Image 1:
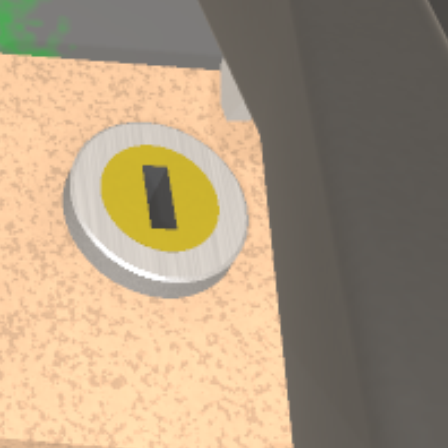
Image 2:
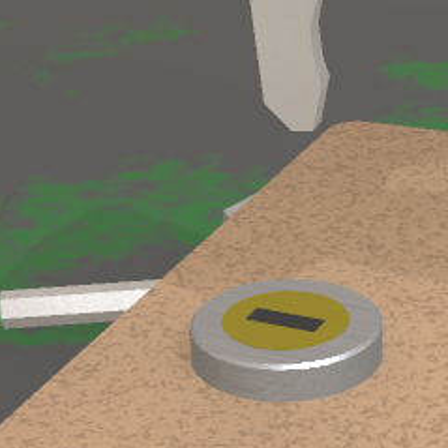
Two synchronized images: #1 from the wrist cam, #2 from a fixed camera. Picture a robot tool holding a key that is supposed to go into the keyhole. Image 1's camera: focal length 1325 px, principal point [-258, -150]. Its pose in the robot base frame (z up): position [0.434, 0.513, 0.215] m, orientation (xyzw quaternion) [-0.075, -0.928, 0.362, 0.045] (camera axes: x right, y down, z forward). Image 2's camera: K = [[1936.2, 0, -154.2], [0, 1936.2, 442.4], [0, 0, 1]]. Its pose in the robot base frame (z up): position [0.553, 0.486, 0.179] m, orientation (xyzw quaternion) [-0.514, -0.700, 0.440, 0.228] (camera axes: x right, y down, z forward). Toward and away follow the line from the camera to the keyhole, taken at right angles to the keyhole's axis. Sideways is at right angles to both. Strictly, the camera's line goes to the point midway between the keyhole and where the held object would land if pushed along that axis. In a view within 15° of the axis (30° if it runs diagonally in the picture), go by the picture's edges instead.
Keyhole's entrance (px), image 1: [159, 197]
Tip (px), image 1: [235, 111]
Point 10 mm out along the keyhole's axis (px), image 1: [183, 151]
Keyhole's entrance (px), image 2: [285, 320]
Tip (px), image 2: [306, 126]
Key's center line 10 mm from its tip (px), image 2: [294, 32]
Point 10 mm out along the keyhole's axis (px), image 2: [283, 234]
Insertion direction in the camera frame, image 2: [0.13, 0.85, 0.51]
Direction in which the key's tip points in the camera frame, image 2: [0.23, 0.85, 0.48]
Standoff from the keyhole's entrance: 21.6 mm
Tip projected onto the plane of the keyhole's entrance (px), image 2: [309, 316]
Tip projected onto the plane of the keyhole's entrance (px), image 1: [176, 214]
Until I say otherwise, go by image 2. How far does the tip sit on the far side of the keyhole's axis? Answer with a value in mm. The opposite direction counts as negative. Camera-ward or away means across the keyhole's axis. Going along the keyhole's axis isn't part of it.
0.7
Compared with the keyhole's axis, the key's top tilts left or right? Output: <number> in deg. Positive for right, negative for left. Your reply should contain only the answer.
-6
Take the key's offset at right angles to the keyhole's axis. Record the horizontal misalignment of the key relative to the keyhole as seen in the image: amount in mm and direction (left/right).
2.5 mm right
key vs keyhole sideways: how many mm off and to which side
2.5 mm, right
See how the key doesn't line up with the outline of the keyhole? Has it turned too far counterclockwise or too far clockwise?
counterclockwise
